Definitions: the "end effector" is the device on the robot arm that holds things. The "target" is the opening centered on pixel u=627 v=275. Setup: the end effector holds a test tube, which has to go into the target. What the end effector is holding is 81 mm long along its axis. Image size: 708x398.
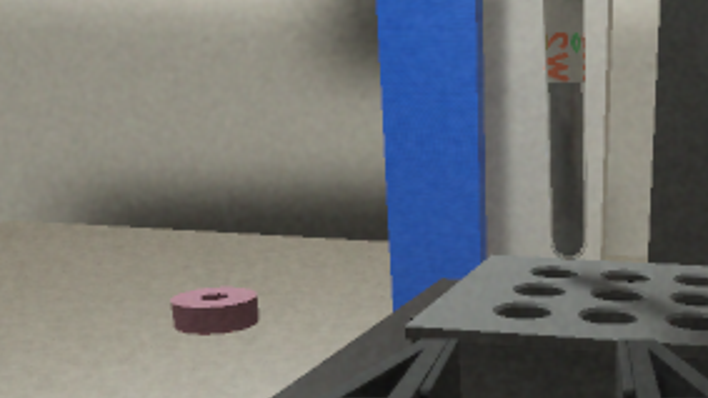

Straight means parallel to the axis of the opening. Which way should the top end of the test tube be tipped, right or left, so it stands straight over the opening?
It should be tipped right.

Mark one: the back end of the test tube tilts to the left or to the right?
left

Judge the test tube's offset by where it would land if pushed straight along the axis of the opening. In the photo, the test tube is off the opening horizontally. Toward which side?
The left side
